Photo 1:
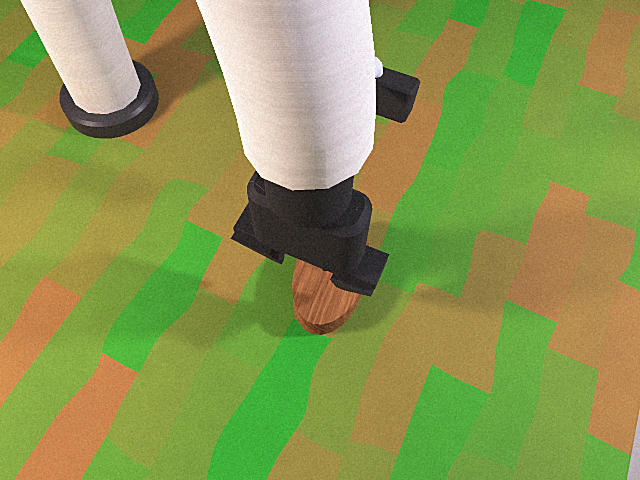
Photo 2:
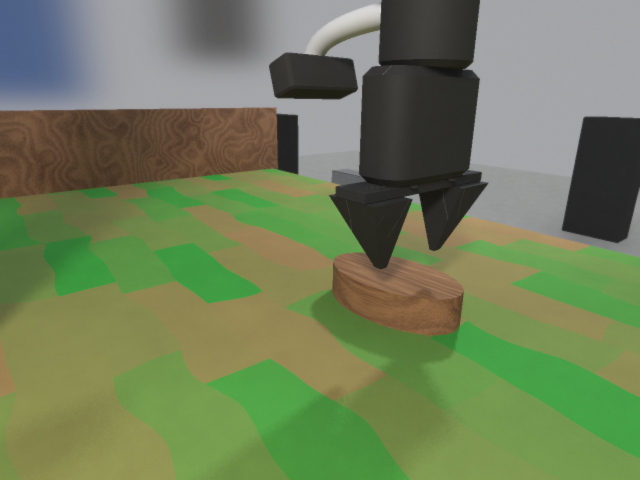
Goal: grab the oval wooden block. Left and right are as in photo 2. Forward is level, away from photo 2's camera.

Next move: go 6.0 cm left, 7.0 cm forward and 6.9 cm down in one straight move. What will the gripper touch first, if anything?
The oval wooden block
